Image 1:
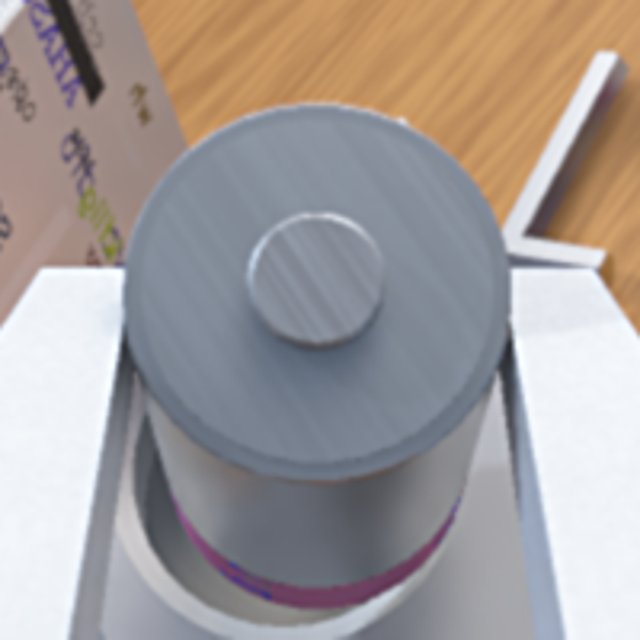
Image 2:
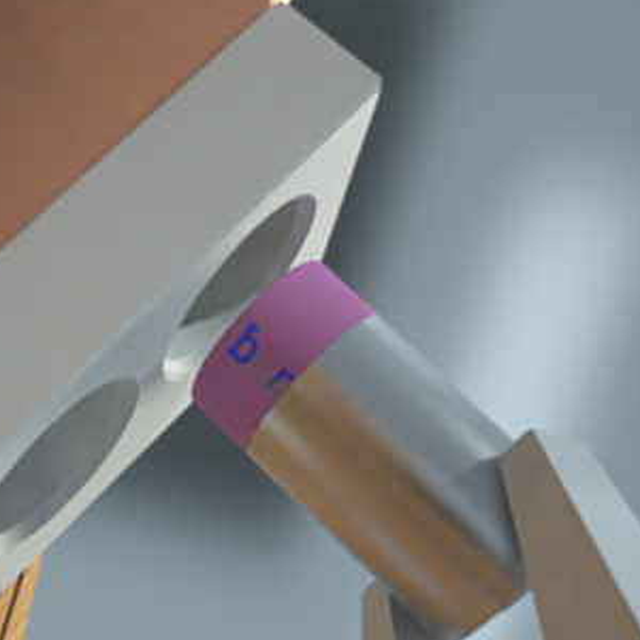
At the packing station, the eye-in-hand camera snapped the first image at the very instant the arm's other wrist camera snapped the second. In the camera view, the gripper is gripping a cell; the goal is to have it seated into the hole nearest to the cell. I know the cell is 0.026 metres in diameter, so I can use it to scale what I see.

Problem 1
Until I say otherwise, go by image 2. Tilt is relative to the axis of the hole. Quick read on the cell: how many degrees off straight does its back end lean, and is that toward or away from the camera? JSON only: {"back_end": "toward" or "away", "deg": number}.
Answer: {"back_end": "toward", "deg": 2}
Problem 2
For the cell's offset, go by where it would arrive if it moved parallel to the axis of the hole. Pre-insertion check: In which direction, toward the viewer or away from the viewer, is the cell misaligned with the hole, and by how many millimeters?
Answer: Away from the viewer, 1 mm
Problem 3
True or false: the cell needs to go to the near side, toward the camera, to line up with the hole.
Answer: True
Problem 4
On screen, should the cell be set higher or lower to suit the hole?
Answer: higher
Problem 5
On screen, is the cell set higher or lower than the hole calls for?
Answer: lower
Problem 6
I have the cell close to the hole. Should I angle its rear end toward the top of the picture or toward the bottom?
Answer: Top
